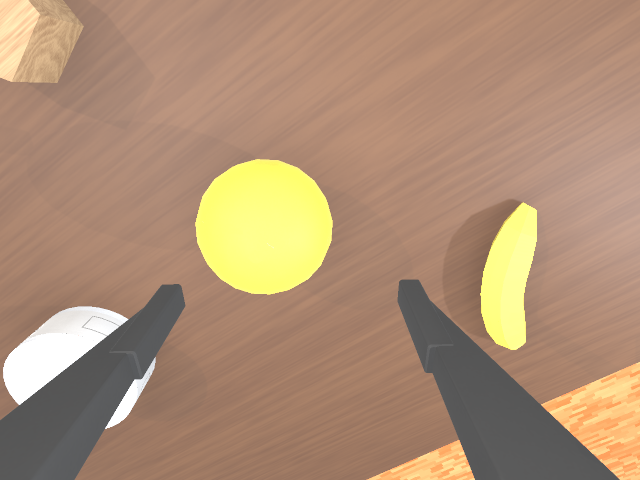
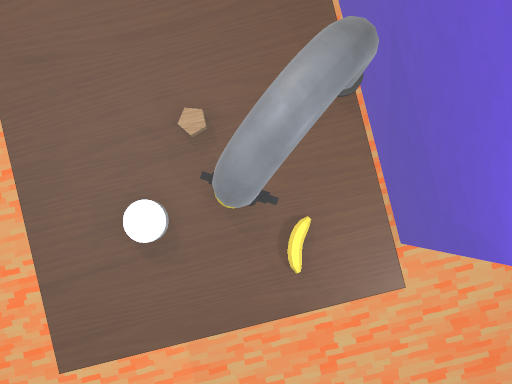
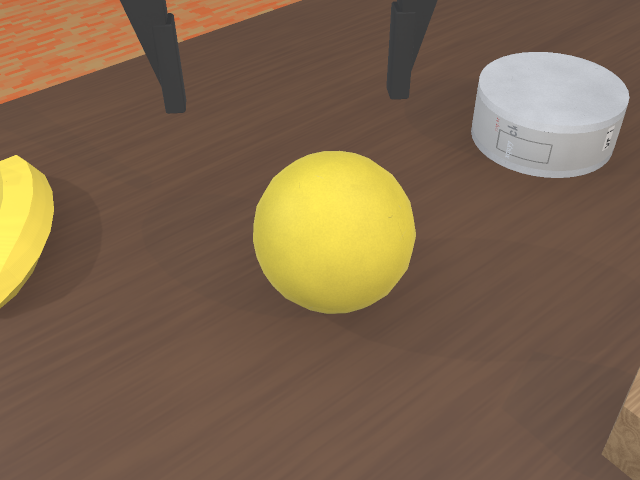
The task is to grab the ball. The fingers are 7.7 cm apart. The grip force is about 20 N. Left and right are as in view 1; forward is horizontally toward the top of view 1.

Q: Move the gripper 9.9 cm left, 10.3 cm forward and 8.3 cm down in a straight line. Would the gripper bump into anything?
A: Yes
